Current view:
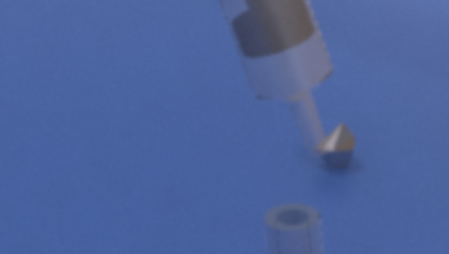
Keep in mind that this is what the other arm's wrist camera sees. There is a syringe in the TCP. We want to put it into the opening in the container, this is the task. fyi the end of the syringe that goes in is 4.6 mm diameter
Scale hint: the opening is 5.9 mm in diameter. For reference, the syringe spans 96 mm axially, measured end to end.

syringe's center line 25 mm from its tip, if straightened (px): [308, 20]
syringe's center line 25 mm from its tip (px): [272, 24]
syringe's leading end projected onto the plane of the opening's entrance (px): [323, 208]
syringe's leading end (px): [319, 152]
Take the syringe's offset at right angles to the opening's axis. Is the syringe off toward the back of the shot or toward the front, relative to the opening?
Toward the back
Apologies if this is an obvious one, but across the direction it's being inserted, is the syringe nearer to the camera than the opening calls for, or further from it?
further
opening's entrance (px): [291, 216]
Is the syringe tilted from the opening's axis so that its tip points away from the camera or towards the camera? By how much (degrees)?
towards, 3 degrees
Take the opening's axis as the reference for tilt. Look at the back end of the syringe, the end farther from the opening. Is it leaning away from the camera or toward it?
Away
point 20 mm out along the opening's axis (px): [282, 113]
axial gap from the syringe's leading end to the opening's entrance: 11.1 mm
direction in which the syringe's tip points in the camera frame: [0.36, 0.93, 0.11]
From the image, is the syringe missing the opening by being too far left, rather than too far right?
No
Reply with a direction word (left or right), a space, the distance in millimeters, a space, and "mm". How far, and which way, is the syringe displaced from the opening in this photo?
right 5.8 mm
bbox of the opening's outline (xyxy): [275, 209, 308, 225]
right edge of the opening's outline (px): [308, 216]
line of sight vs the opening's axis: 62 degrees
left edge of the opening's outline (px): [275, 217]
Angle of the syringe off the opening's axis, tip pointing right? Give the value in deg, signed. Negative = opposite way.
15
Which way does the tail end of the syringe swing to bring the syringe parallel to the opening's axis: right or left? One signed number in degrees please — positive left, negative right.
-15
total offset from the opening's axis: 6.4 mm
